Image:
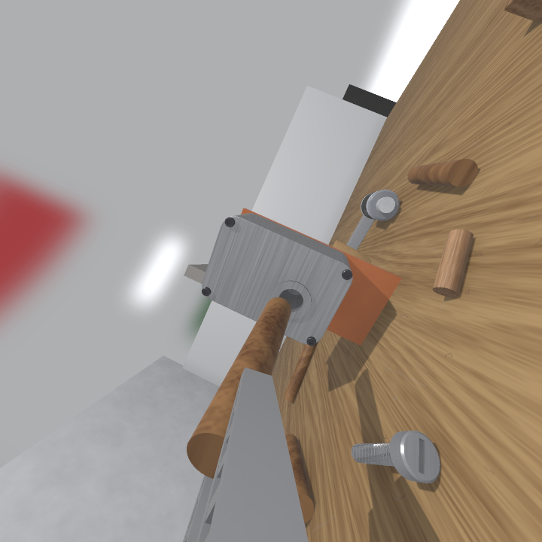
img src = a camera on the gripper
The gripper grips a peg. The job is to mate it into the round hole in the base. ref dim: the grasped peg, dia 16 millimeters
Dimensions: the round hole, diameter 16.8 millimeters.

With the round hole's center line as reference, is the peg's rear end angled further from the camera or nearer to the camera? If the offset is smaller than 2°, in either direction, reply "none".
none
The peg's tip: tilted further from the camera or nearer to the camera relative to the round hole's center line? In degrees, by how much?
0°
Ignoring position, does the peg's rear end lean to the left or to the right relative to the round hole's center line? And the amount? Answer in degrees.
0°
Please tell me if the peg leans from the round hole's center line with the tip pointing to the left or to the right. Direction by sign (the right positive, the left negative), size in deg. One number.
0
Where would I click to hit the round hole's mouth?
(290, 300)
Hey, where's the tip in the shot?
(278, 309)
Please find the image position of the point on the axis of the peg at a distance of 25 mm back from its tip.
(269, 329)
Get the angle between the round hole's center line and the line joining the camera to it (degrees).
24
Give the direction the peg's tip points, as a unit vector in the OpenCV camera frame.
[0.19, -0.25, 0.95]
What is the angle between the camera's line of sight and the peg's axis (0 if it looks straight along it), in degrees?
27
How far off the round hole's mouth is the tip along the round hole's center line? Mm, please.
15.9 mm
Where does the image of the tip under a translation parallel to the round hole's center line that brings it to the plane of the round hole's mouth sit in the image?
(282, 299)
